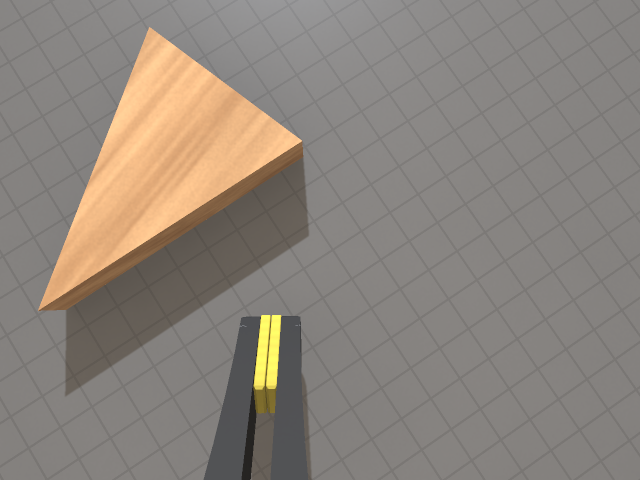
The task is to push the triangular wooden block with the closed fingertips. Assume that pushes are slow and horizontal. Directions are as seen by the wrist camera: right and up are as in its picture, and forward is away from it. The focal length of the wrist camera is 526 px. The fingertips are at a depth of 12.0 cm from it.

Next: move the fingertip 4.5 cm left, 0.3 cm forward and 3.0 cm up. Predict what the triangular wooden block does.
It slides, and turns clockwise by about 40° (seen from above).
